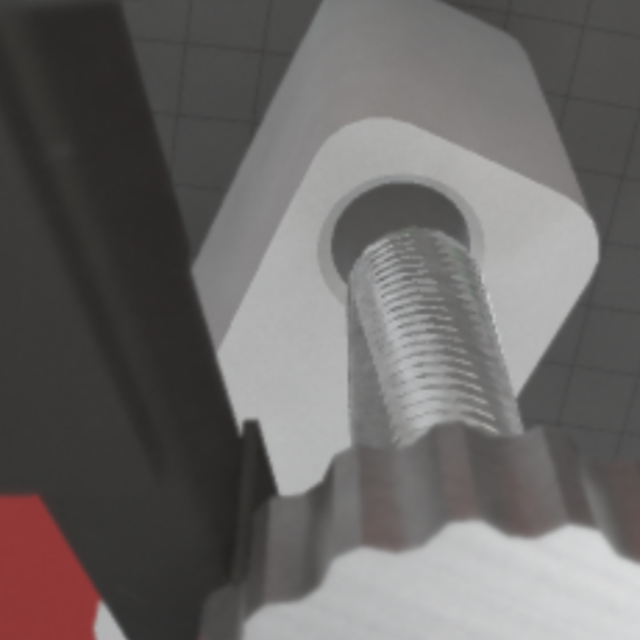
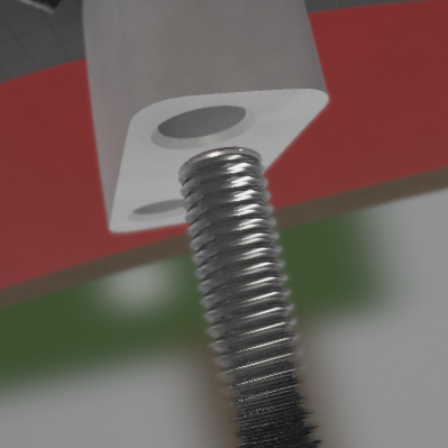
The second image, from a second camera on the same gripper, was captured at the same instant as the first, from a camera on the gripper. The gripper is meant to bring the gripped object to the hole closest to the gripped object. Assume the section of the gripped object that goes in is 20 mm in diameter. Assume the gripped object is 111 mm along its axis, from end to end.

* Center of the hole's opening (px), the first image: [401, 251]
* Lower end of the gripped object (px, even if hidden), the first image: [415, 290]
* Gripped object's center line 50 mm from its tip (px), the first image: [437, 444]
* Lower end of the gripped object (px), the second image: [219, 164]
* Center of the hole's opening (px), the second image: [203, 128]
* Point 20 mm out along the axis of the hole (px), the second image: [219, 211]
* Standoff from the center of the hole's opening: 8.6 mm
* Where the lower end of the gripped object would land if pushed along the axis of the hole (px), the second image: [213, 130]
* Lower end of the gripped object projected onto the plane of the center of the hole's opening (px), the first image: [412, 266]
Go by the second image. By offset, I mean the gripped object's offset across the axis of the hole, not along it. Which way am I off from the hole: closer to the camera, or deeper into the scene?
Deeper into the scene.
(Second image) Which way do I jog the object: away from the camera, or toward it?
toward
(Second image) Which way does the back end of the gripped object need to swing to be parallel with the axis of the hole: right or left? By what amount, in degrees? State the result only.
Right, 0.8°
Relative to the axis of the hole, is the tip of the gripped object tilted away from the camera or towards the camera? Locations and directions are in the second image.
Away
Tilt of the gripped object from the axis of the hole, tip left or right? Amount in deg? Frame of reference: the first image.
Left, 0.7°
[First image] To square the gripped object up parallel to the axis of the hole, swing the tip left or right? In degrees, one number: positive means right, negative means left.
0.7
